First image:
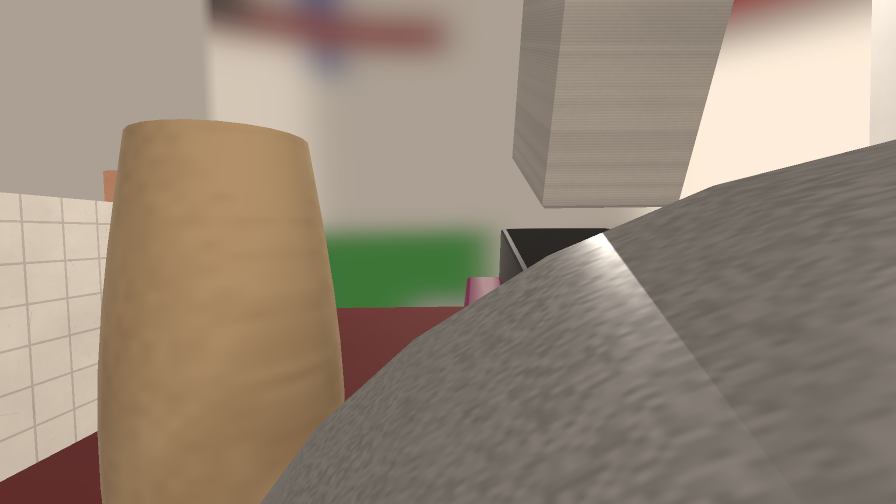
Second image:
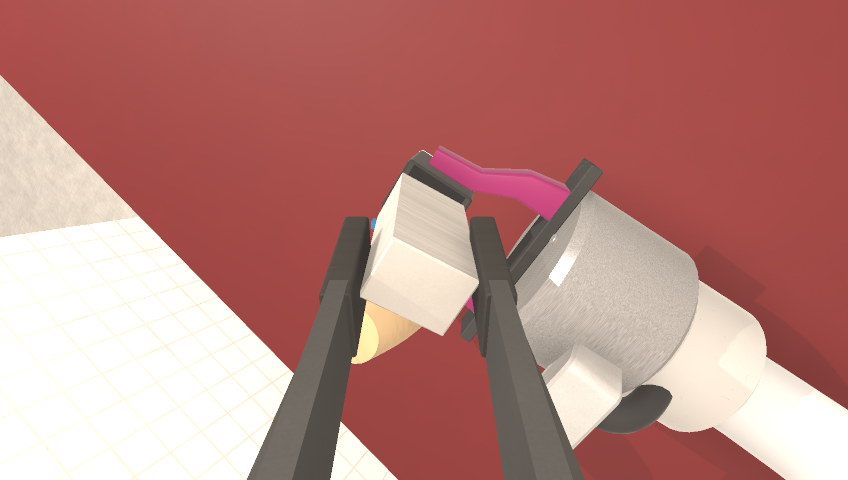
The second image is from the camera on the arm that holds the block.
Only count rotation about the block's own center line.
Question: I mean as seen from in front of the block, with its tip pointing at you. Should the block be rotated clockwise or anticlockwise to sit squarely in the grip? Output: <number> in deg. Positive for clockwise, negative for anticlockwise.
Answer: +29.6
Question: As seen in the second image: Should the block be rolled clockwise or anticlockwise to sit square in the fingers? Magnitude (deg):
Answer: anticlockwise, 29.6 degrees
